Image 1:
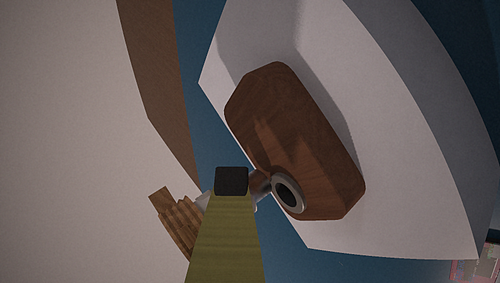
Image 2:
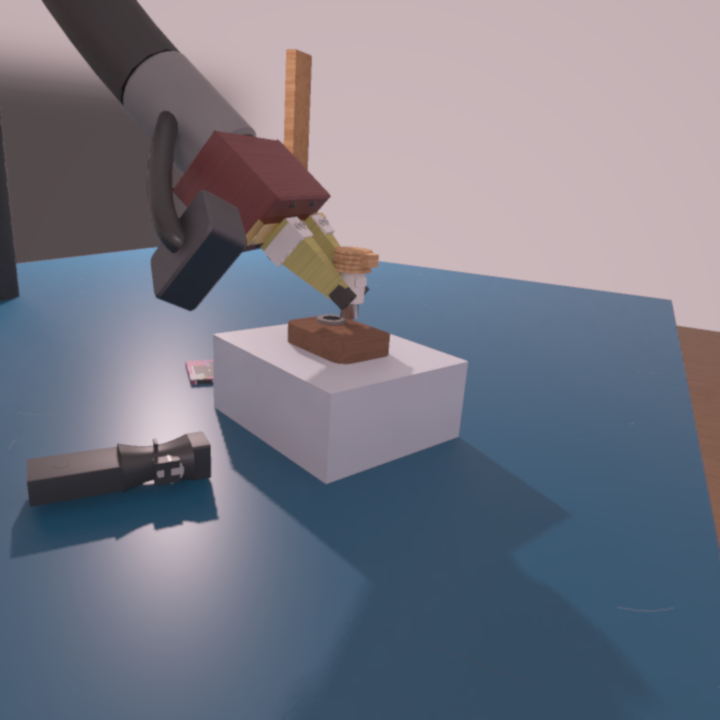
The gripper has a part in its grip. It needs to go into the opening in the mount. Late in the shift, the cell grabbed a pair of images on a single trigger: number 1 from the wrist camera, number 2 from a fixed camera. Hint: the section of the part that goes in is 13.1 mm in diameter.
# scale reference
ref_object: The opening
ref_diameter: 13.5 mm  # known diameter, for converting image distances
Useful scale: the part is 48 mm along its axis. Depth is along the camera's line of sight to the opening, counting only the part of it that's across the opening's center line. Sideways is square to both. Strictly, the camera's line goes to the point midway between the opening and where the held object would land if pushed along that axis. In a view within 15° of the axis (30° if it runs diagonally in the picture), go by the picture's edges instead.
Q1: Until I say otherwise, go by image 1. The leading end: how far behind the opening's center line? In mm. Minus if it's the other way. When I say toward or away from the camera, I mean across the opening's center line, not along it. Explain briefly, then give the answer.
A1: Image 1: leading end at [262, 180], opening at [285, 195]
Image 2: leading end at [349, 317], opening at [331, 317]
Let g be the gap along the axis, d the offset away from image 1's camera, and s the offset downward in image 1
s ≈ -11.6 mm
In image 1 it looks 4.0 mm out along the axis: 0.91 g + 0.42 d + 0.02 s = 4.0
In image 2 it looks 12.2 mm across the axis (right is positive): 0.67 d - 0.75 s = 12.2
Solving: g = 2.2 mm, d = 5.2 mm
Final answer: 5.2
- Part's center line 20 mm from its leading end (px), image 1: [228, 205]
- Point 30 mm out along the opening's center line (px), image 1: [232, 236]
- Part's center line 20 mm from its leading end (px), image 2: [350, 289]
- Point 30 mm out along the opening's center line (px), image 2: [333, 276]
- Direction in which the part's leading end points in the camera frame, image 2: [-0.07, 0.95, 0.30]
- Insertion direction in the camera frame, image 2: [-0.07, 0.95, 0.30]
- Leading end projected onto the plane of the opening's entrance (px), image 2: [348, 320]
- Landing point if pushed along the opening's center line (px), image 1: [266, 178]
